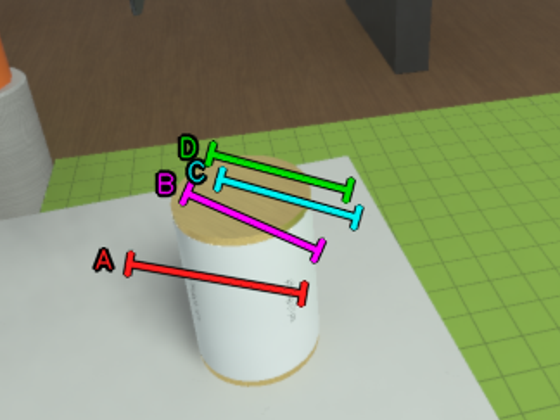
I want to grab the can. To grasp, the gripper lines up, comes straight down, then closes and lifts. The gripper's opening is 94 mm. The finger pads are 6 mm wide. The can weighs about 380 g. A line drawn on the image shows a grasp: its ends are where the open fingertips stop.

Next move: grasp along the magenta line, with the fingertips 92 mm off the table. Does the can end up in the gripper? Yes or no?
Yes
